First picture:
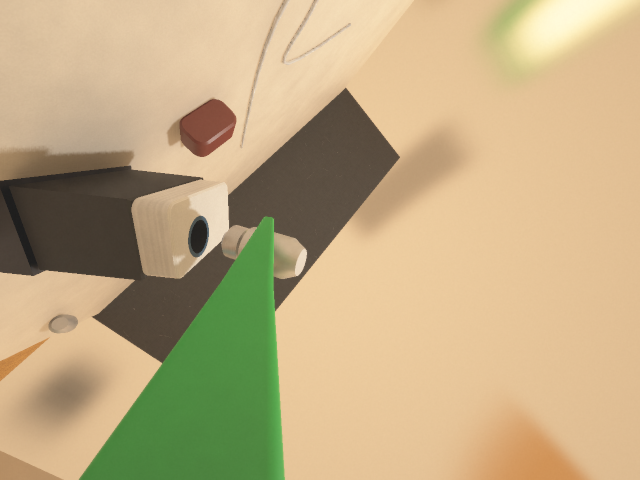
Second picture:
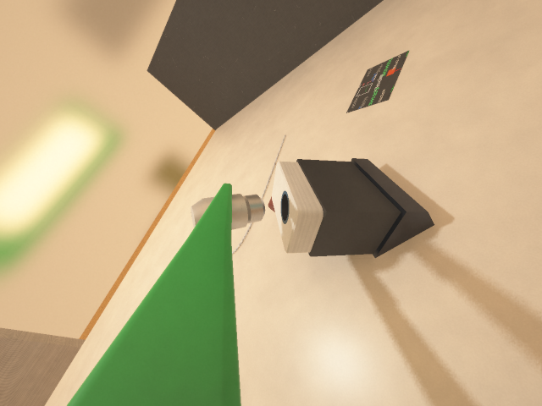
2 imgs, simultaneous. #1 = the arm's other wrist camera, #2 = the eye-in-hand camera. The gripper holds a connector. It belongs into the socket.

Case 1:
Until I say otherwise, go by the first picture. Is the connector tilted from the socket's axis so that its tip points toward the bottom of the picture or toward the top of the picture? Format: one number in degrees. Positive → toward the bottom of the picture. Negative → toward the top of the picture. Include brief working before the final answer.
Tip at (229, 240)
30 mm back along its center line: (276, 254)
If it were straight, that would be at (282, 245)
The difference has a component of 9.3 px toward the bottom of the picture
At about 1.84 px/mm, that's 9.3 / 1.84 = 5.1 mm
Its back end leans asin(5.1 / 30) = 10° that way, so its tip points toward the top of the picture
So: -10
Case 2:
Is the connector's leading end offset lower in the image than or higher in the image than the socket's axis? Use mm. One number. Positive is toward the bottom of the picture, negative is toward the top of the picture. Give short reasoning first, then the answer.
Tip at (229, 240), socket at (199, 236)
Gap along the axis ≈ 16.6 mm
Pushed straight in, it lands at (199, 236)
Its miss has a component of 0.2 px toward the bottom of the picture
Scale that way ≈ 1.8 px/mm
Offset = 0.2 / 1.8 = 0.1 mm
So: 0.1
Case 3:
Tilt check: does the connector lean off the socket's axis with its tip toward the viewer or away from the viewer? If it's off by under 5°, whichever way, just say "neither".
away
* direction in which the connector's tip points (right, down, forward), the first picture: [-0.93, -0.26, 0.25]
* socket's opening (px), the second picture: (284, 207)
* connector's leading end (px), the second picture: (261, 207)
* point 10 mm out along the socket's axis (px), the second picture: (270, 207)
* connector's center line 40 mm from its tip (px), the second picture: (200, 217)
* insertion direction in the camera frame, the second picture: [0.98, 0.01, 0.19]
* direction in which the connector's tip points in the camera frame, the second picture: [0.88, -0.14, 0.45]
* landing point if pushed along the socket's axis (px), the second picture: (284, 207)
